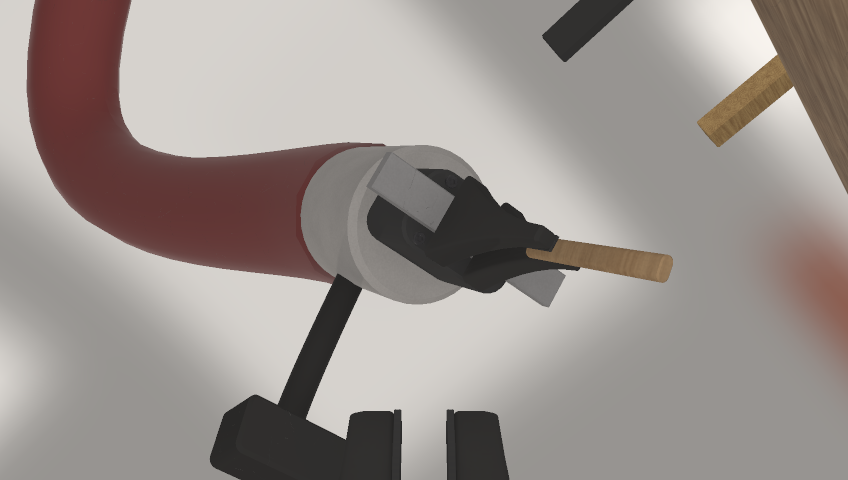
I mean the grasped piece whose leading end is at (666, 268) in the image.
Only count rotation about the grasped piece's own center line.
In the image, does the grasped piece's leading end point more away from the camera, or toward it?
toward

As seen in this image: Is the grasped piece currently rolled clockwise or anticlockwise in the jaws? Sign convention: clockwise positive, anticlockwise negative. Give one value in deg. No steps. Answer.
-11.0

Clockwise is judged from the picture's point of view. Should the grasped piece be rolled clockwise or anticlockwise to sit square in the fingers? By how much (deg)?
11.0 degrees clockwise
